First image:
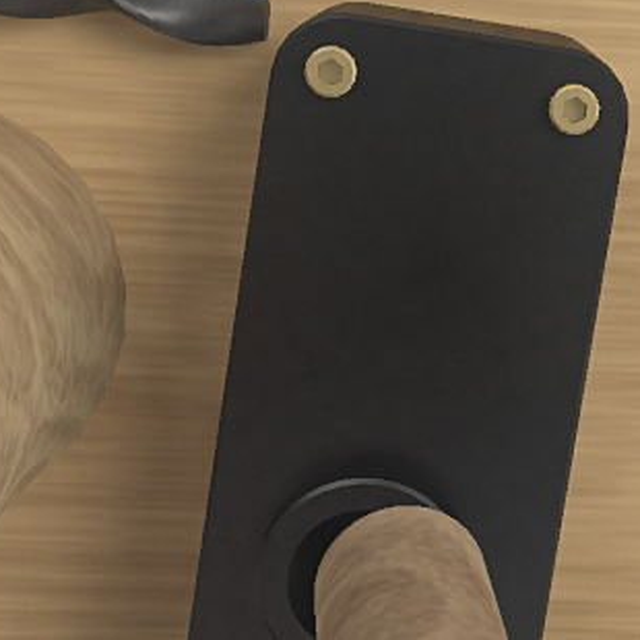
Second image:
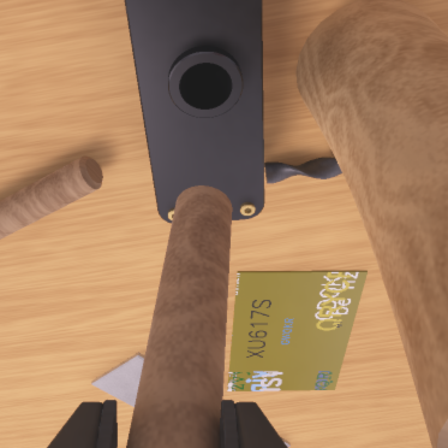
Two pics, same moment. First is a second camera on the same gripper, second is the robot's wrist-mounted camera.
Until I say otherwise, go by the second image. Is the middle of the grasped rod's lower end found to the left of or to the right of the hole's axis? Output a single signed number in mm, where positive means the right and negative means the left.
-2
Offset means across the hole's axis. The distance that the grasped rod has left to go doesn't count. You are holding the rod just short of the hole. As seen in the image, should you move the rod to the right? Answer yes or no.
Yes
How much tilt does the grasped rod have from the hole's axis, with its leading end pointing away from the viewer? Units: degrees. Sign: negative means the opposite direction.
1.2
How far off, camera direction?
14 mm too far from the camera.
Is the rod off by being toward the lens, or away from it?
Away from the lens, 14 mm.
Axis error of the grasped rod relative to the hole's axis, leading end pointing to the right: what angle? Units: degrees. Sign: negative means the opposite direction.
7.1
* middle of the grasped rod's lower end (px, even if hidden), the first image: (399, 577)
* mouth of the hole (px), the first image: (362, 582)
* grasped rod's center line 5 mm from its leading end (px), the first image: (405, 611)
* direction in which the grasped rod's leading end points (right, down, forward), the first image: [-0.20, -0.14, 0.97]
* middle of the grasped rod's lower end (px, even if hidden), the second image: (204, 203)
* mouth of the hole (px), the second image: (205, 86)
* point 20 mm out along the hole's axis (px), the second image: (209, 130)
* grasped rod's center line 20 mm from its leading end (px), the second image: (194, 278)
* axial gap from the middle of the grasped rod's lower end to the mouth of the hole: 28 mm
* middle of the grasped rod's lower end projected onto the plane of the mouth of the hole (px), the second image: (200, 131)
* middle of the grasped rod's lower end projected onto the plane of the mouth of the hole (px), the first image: (410, 443)
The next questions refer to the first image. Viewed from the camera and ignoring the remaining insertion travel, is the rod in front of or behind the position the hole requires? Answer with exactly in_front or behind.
in_front
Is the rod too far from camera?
No
